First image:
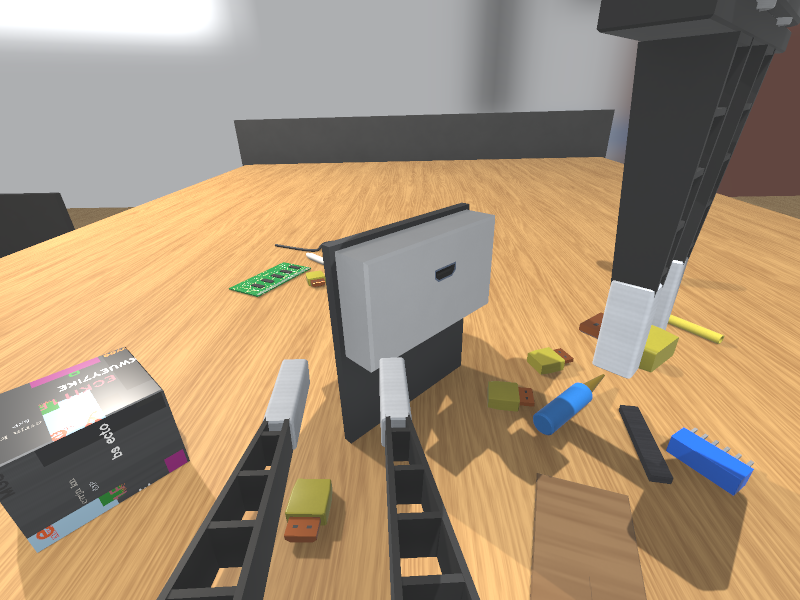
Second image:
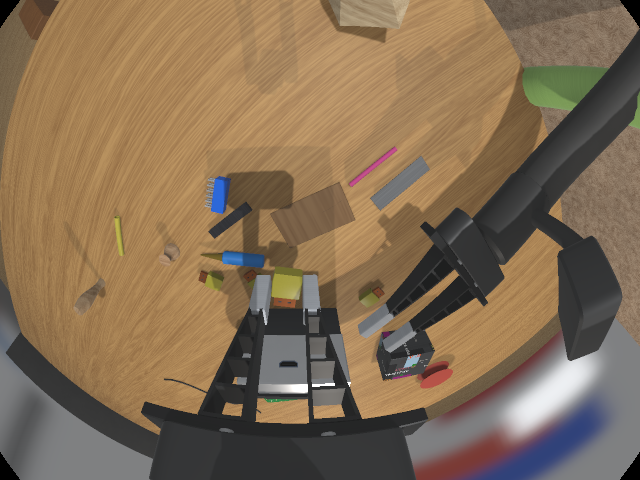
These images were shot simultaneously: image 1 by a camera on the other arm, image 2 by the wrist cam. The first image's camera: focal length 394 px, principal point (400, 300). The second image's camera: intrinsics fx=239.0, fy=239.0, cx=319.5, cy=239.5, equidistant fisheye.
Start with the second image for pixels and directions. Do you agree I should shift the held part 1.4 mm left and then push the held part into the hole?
Not yet. Tilt the held part's rear end 9° left, pivoting on its leading end. Then make that move, and push it straight in.
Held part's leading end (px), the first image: (589, 322)
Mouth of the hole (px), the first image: (445, 272)
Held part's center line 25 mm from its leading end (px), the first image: (657, 351)
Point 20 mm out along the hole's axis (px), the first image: (478, 283)
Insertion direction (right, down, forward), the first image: [-0.70, -0.30, 0.64]
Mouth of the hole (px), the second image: (288, 364)
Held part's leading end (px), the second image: (284, 304)
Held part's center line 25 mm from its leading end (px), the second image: (288, 274)
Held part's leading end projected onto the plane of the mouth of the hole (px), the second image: (290, 363)
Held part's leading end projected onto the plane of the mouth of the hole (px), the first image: (443, 273)
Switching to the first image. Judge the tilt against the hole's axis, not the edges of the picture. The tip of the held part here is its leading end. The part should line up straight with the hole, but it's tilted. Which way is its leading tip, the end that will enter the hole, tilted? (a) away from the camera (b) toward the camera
a
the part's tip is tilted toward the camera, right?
no
